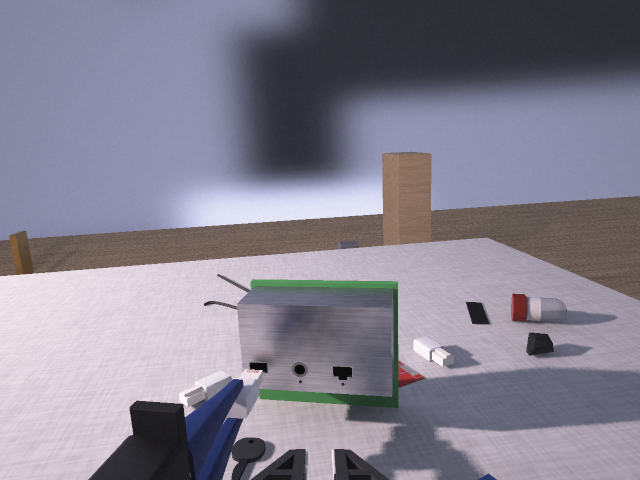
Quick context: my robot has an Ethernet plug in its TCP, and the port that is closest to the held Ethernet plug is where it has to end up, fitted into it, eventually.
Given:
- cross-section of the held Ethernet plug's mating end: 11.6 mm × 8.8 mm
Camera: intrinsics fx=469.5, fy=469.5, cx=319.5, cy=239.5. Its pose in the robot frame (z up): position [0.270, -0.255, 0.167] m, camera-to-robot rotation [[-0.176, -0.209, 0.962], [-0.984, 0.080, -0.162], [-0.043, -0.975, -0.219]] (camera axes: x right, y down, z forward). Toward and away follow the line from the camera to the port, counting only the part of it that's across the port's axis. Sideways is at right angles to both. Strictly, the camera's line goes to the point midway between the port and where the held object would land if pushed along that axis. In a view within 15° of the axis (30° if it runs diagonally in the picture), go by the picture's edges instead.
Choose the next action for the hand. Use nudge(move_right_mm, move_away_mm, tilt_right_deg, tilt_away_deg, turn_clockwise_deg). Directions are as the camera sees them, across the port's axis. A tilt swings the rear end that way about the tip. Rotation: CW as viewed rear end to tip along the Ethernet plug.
nudge(0.0, 0.0, 0, 0, 0)

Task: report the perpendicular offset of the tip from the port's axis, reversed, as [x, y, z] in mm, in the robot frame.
[0.0, 0.0, 0.0]

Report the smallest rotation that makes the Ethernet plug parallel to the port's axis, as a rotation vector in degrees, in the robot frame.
[0, 0, 0]

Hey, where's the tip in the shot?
(254, 374)

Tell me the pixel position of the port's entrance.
(258, 367)

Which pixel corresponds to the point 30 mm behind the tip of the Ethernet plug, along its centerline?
(238, 400)

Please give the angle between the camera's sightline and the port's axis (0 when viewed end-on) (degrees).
33 deg

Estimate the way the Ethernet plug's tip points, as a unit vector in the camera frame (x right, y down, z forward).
[0.17, -0.23, 0.96]

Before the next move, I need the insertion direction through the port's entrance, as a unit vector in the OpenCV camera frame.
[0.18, -0.22, 0.96]

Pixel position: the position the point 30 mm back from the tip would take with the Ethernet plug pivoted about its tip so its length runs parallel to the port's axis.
(237, 400)

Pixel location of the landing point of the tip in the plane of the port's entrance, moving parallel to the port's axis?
(258, 367)
